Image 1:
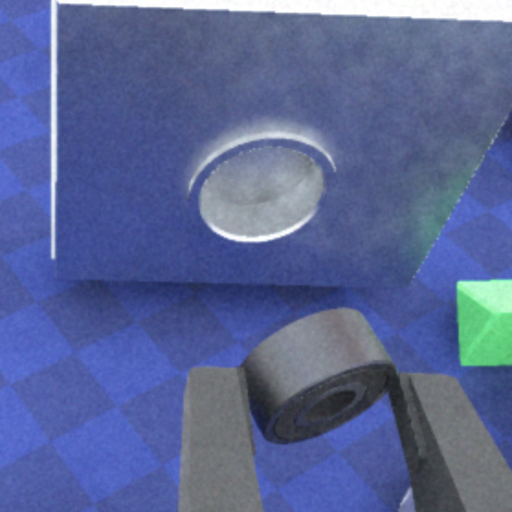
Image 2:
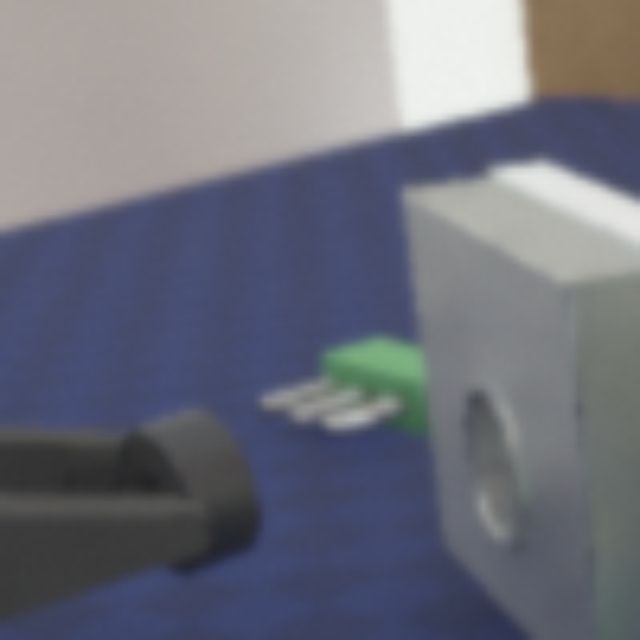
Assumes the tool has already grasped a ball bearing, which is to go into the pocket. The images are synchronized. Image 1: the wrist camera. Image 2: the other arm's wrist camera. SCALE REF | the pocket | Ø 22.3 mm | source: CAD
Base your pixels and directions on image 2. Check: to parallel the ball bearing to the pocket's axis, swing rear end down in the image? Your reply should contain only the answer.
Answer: No

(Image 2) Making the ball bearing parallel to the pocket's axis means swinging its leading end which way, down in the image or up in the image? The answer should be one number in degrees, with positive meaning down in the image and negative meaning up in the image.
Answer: 8.2

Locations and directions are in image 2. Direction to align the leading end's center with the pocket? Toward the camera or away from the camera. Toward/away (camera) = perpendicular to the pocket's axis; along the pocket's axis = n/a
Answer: Away

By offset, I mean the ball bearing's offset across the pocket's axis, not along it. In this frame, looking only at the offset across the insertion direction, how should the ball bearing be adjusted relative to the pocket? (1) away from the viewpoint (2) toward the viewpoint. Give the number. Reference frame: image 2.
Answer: 1

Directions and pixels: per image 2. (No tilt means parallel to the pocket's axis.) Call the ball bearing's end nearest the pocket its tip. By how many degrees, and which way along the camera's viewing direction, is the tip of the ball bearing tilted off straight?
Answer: 18.3° away from the camera

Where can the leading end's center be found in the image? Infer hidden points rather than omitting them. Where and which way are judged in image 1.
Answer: [299, 354]

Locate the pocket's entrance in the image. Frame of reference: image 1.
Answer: [261, 197]

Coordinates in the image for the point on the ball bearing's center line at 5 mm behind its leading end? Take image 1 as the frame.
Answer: [315, 380]

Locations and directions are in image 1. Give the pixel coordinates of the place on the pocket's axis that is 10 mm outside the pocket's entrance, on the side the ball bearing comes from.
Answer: [268, 236]

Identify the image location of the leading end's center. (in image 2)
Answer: [218, 482]

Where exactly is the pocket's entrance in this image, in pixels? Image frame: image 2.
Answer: [490, 465]

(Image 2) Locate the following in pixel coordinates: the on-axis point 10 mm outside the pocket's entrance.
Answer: [426, 477]

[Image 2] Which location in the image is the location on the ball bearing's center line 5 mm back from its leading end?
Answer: [187, 493]

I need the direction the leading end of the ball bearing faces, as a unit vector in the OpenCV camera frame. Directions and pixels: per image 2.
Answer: [0.69, -0.32, 0.65]

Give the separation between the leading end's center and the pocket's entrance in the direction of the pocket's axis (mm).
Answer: 40

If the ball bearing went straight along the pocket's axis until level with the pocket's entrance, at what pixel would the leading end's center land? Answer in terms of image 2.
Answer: [486, 431]

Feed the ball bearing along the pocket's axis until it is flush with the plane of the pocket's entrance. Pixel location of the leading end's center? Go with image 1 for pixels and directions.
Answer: [268, 175]

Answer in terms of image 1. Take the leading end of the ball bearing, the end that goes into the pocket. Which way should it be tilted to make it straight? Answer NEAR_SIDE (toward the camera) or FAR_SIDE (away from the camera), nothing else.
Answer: FAR_SIDE
